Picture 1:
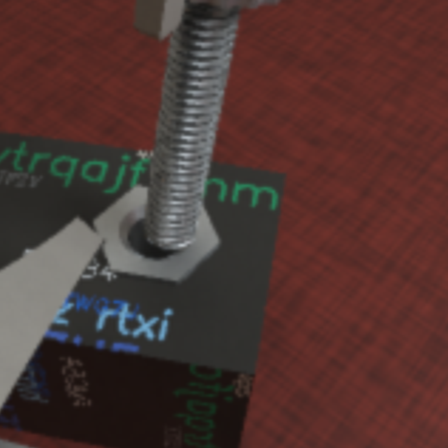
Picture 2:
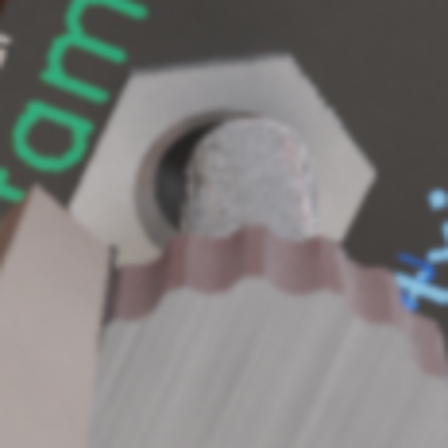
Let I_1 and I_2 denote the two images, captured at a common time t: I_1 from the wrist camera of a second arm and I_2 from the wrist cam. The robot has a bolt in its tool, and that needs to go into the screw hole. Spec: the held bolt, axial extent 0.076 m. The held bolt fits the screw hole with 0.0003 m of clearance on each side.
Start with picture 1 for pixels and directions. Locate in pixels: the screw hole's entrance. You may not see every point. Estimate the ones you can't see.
[156, 231]

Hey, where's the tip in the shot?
[169, 231]

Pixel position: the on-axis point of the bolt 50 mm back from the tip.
[202, 36]

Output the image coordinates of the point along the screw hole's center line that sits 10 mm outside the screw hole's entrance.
[156, 201]

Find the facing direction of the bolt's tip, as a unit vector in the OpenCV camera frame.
[-0.14, 0.62, 0.77]

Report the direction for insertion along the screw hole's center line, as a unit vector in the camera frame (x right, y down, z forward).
[-0.04, 0.53, 0.85]

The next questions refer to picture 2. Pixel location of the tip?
[251, 177]

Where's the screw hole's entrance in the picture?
[222, 191]

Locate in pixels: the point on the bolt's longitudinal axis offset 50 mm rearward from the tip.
[250, 355]

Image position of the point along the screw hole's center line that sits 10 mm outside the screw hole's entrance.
[231, 235]

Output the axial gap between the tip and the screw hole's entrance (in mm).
2.2 mm

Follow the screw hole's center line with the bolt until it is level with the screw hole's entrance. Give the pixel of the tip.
[248, 167]

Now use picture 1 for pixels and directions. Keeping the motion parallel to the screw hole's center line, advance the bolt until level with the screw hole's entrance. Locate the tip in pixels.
[168, 237]

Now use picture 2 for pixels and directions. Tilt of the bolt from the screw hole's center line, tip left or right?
right

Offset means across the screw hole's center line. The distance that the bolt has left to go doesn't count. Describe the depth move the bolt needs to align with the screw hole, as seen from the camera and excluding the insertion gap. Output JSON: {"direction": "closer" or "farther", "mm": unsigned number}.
{"direction": "farther", "mm": 1.8}

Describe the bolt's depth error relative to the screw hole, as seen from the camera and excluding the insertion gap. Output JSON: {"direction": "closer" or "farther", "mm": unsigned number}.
{"direction": "closer", "mm": 1.8}

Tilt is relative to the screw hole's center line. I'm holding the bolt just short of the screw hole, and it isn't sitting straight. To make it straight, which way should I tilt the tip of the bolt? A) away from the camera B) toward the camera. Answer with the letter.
B

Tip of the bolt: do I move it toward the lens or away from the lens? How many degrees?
Toward the lens, 8°

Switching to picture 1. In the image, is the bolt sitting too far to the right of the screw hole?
Yes

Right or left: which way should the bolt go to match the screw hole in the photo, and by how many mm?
Left, 2.9 mm

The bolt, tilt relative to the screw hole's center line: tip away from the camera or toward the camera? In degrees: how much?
toward, 7 deg

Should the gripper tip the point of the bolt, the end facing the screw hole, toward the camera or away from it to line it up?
Away from it

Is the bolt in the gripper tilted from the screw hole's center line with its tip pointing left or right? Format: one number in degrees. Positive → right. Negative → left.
-6

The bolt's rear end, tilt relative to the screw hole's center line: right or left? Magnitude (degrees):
right, 6 deg
